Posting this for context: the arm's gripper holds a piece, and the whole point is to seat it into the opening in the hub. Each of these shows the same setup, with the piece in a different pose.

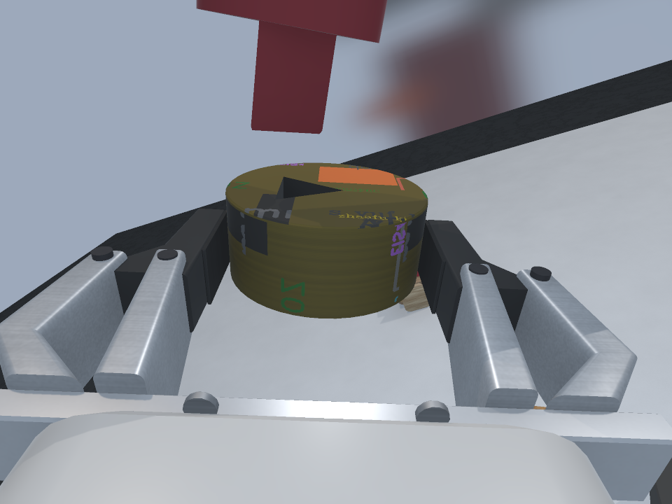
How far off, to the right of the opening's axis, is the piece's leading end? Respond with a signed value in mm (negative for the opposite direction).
-6.6
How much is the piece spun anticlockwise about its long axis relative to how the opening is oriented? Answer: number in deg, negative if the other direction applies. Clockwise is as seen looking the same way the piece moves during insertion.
-0.3
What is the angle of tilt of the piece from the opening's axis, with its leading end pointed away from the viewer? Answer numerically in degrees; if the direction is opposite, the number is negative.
0.7
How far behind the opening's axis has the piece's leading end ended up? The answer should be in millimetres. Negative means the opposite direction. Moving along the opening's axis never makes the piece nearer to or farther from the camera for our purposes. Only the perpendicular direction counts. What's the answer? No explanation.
0.8
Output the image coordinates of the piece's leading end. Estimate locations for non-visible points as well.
(278, 127)
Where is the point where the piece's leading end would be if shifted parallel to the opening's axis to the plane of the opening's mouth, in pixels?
(279, 187)

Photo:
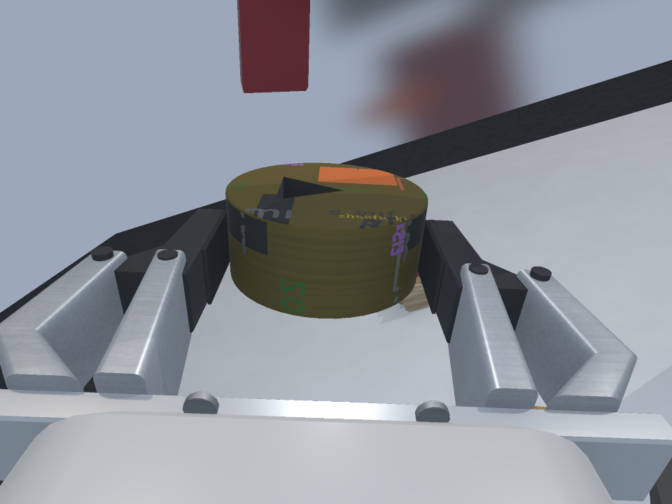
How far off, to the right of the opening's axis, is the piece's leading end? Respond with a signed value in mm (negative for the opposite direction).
-10.6
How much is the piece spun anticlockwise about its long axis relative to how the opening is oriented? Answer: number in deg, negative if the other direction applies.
12.5
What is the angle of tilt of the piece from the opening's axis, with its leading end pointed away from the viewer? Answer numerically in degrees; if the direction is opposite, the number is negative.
0.0
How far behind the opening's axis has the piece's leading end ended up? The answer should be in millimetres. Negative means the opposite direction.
2.8
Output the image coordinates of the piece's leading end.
(264, 89)
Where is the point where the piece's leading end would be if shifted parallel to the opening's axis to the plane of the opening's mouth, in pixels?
(266, 184)

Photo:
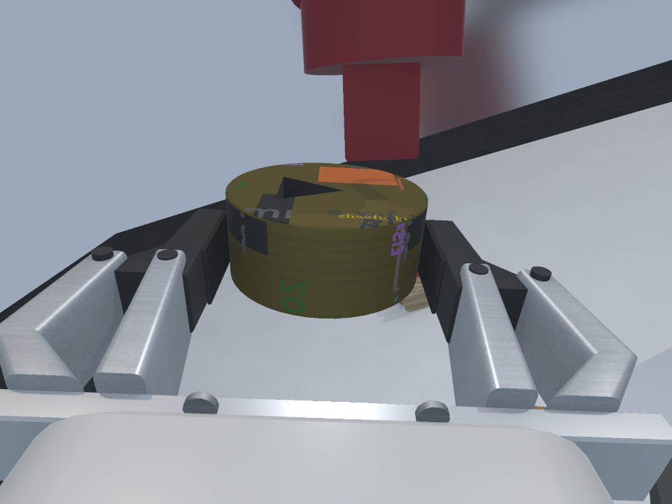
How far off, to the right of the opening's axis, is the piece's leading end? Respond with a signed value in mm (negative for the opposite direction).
23.1
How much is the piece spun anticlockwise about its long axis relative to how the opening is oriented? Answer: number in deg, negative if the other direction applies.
-28.0
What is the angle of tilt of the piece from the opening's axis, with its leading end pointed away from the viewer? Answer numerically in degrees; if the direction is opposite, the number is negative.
-10.4
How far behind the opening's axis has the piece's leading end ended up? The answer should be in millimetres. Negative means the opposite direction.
4.0
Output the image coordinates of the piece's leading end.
(379, 158)
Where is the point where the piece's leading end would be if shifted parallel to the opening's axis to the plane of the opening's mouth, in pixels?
(376, 188)

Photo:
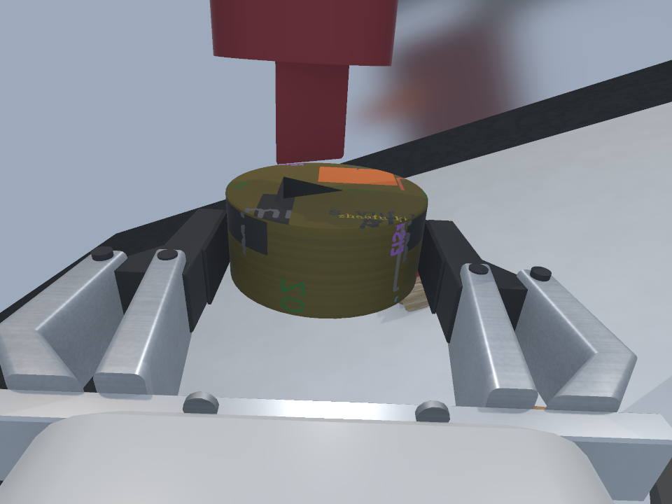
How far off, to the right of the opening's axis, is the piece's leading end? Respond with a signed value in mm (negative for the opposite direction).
0.0
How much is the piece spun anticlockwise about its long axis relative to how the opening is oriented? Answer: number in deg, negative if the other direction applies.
0.0
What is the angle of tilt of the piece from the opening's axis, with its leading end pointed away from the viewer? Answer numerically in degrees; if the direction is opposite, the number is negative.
0.0
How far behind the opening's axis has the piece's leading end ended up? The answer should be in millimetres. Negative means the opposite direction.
0.0
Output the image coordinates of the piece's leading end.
(301, 156)
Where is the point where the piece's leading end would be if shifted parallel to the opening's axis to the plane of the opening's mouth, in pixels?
(301, 188)

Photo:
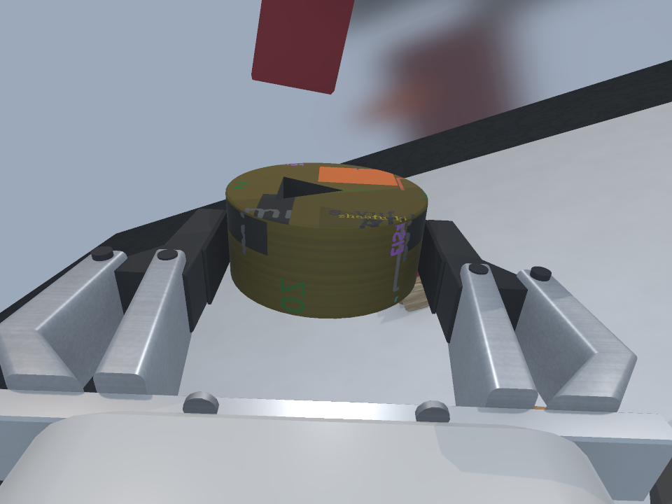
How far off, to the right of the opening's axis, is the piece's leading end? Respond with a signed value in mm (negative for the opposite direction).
-4.9
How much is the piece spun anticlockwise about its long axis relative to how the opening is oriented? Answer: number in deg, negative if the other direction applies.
0.0
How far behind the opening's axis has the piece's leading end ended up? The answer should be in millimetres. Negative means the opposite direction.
-14.2
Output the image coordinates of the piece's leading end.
(283, 82)
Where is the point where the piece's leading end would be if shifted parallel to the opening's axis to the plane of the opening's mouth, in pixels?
(283, 204)

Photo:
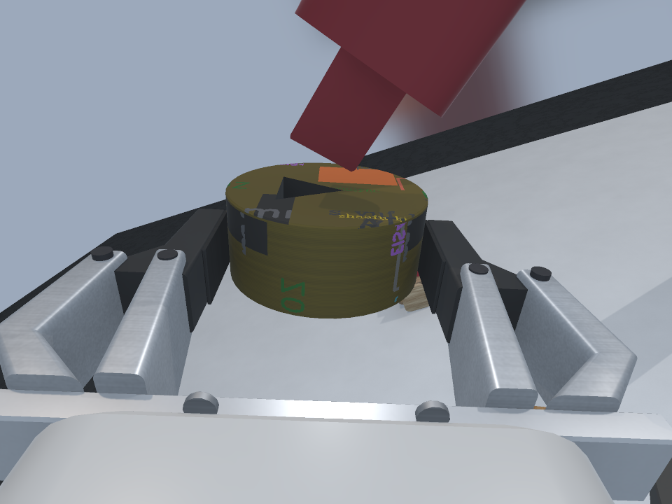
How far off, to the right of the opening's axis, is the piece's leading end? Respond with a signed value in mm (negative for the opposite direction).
4.8
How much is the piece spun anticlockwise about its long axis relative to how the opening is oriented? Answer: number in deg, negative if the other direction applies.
-15.9
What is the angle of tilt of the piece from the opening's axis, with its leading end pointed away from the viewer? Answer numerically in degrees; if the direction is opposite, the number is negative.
2.2
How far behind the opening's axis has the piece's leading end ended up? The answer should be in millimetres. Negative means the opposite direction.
-1.8
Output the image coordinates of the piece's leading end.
(318, 148)
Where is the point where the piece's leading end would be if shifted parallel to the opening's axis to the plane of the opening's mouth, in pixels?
(316, 190)

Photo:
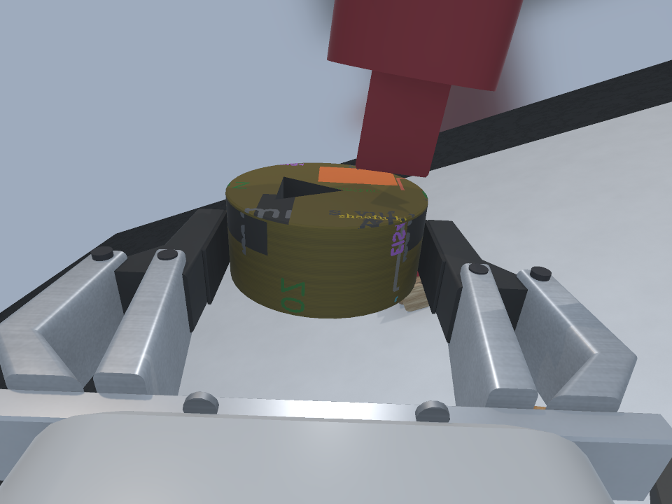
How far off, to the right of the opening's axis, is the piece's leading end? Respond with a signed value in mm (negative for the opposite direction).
25.5
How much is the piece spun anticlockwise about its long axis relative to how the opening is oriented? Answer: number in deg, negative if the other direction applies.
-25.5
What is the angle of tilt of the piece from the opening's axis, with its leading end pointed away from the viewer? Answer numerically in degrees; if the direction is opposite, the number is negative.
-0.2
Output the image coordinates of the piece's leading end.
(387, 167)
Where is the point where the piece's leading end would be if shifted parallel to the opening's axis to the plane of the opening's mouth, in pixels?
(384, 193)
